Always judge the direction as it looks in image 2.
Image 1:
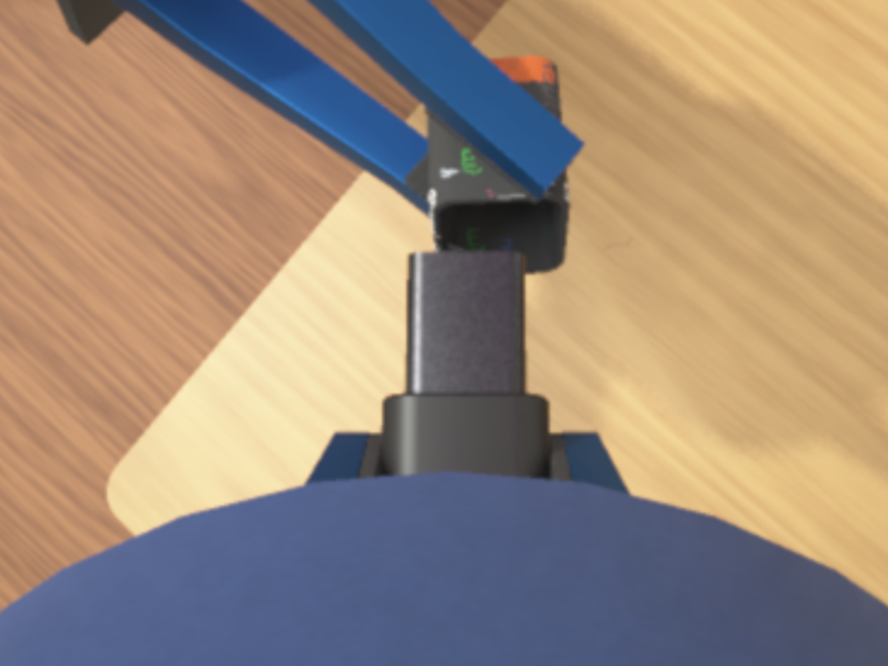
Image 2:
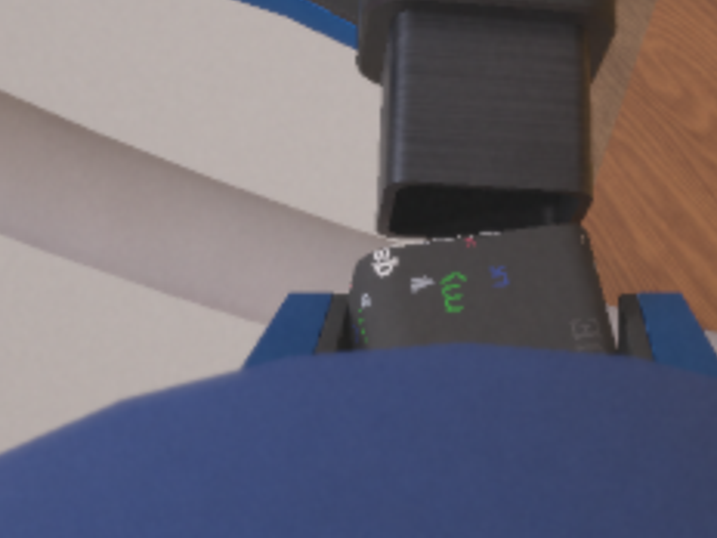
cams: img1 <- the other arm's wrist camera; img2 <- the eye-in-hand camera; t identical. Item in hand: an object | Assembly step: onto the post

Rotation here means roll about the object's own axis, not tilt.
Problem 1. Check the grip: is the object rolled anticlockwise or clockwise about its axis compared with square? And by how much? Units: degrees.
10 degrees clockwise
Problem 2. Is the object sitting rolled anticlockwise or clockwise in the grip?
clockwise
